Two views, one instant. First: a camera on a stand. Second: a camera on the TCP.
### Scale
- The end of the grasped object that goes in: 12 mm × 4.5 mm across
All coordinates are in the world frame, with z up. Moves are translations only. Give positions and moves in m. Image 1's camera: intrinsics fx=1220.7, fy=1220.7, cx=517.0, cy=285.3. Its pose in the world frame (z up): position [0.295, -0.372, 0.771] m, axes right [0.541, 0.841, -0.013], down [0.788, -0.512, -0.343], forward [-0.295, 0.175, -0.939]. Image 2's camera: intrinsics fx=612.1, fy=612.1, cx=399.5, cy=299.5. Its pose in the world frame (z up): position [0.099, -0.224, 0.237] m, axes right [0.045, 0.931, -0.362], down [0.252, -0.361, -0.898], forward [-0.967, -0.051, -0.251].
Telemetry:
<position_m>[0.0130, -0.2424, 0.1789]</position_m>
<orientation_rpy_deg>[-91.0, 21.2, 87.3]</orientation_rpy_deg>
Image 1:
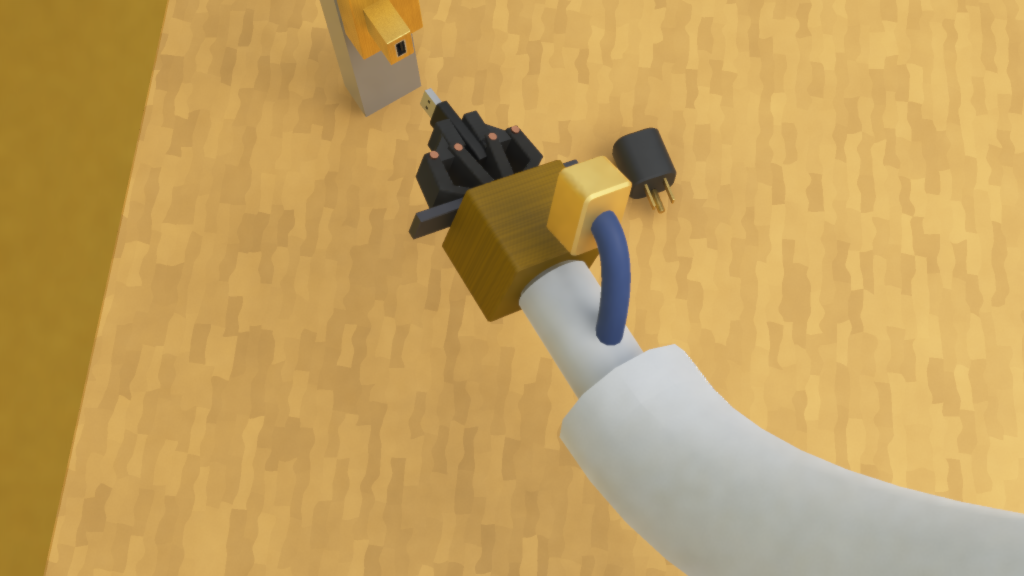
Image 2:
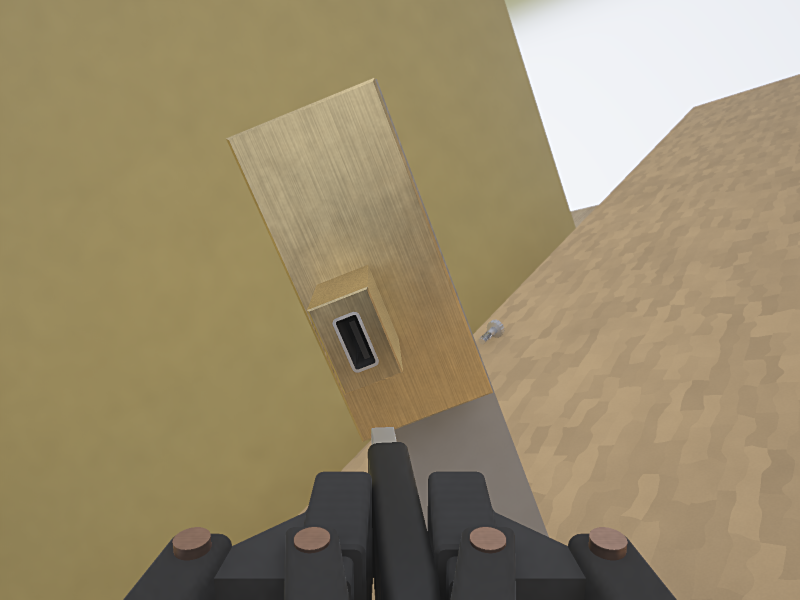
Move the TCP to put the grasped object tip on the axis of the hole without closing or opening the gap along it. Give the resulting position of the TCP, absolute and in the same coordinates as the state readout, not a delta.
[0.0130, -0.2419, 0.1955]

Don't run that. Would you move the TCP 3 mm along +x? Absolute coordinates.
[0.0160, -0.2424, 0.1789]
